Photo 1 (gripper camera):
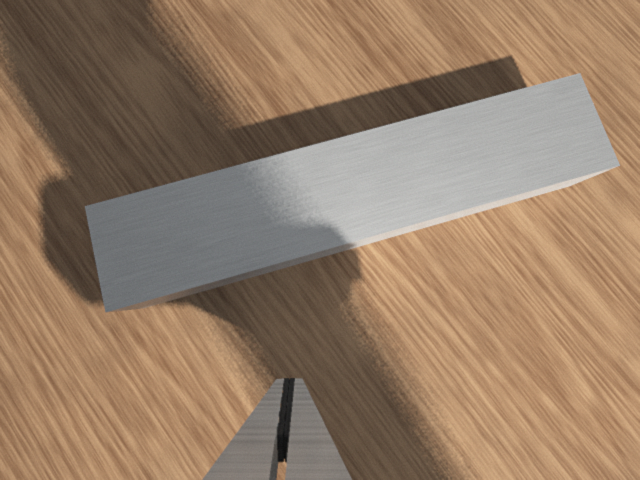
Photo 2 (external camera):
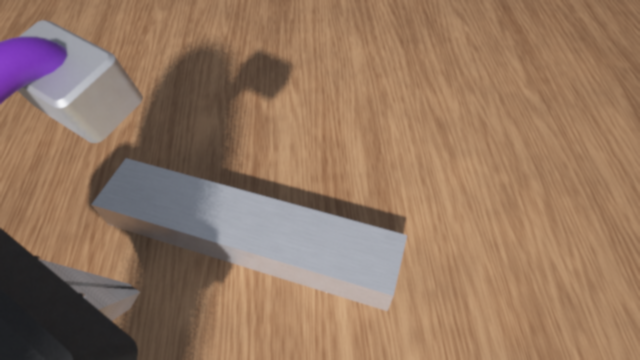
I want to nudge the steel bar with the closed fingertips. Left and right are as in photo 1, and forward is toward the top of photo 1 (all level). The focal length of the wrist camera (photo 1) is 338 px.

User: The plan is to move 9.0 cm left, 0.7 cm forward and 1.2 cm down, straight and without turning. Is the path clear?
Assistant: Yes

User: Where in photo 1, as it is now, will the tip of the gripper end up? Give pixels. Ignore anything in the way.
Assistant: [76, 364]

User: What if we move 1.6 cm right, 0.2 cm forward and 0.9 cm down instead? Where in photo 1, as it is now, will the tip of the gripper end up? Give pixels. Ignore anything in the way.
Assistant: [329, 376]

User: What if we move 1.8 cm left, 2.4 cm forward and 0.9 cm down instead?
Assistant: [249, 322]

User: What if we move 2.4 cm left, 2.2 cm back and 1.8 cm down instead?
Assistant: [236, 430]

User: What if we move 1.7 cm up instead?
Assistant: [286, 403]
